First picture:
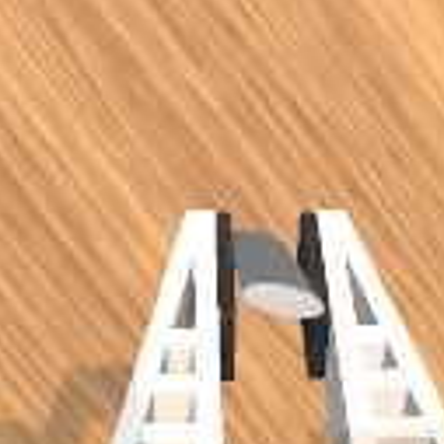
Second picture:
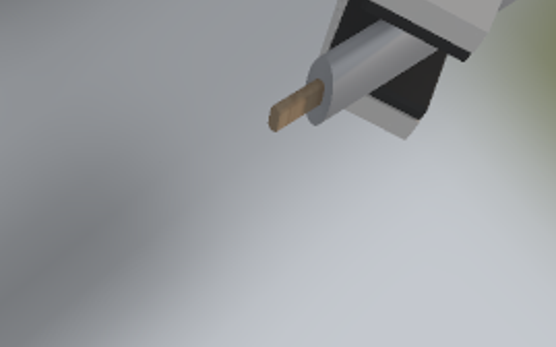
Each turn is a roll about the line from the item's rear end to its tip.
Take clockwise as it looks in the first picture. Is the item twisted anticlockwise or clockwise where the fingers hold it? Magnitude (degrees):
Clockwise, 15 deg
